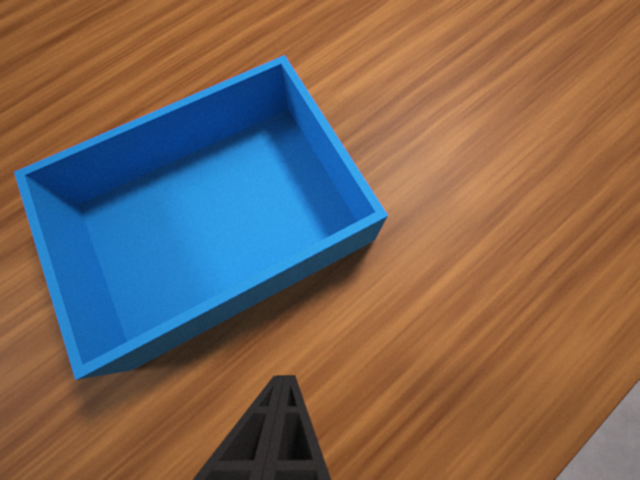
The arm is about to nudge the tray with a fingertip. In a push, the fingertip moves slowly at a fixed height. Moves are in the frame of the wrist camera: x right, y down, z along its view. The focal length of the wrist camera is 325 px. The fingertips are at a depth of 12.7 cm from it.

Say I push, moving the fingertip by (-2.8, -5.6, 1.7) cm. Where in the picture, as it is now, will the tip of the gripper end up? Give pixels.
(226, 248)

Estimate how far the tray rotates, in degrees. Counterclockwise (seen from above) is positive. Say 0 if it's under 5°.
0

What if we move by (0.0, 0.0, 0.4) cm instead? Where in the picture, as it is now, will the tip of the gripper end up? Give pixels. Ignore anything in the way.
(286, 388)

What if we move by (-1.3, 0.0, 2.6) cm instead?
(262, 367)
